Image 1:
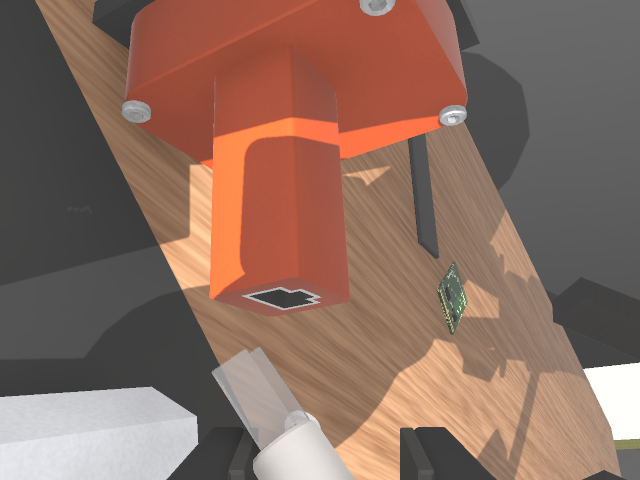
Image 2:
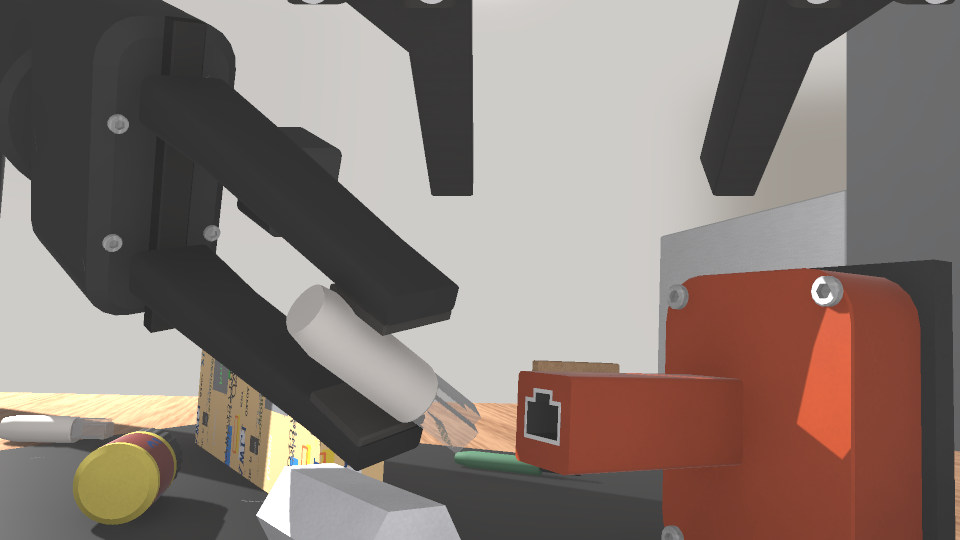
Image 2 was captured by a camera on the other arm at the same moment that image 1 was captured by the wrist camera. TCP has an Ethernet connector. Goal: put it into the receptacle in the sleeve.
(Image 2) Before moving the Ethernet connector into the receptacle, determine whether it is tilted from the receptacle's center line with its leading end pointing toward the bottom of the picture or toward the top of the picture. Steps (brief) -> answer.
Leading end at (460, 428)
30 mm back along its center line: (366, 355)
If it were straight, that would be at (329, 430)
The difference has a component of 73.5 px toward the top of the picture
At about 5.01 px/mm, that's 73.5 / 5.01 = 14.7 mm
Its back end leans asin(14.7 / 30) = 29° that way, so its leading end points toward the bottom of the picture
=> down

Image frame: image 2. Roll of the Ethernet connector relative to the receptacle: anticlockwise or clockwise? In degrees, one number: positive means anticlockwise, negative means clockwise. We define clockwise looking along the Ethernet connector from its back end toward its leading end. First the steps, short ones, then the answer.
Across its leading end, its midline runs from (446, 441) to (474, 414)
Matched to the receptacle, that would run from (451, 445) to (469, 410)
So it's rolled about 30° clockwise
=> -30

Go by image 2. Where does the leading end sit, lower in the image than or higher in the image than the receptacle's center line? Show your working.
Leading end at (460, 428), receptacle at (541, 420)
Gap along the axis ≈ 14.1 mm
Pushed straight in, it lands at (514, 426)
Its miss has a component of 6.3 px toward the bottom of the picture
Scale that way ≈ 4.55 px/mm
Offset = 6.3 / 4.55 = 1.4 mm
=> lower

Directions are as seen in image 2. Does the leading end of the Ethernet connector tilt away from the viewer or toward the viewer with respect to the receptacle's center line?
away

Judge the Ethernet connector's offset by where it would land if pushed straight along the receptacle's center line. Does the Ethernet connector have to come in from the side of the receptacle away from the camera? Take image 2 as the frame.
Yes

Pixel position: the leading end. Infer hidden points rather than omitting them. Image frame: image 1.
(234, 368)

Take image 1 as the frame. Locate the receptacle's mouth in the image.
(282, 299)

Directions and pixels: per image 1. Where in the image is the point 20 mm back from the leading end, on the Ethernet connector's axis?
(300, 470)

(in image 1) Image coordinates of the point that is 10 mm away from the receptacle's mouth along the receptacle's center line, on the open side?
(283, 350)

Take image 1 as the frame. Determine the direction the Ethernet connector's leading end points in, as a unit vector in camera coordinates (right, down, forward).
[-0.58, -0.72, 0.38]

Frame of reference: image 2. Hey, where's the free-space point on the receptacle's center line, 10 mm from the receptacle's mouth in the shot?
(502, 420)

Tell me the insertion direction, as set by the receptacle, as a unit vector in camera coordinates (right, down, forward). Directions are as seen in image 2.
[0.88, 0.08, 0.47]

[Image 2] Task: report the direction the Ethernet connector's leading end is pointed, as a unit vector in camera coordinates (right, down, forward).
[0.62, 0.59, 0.52]

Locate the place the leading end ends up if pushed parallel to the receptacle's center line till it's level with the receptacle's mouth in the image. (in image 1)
(234, 289)
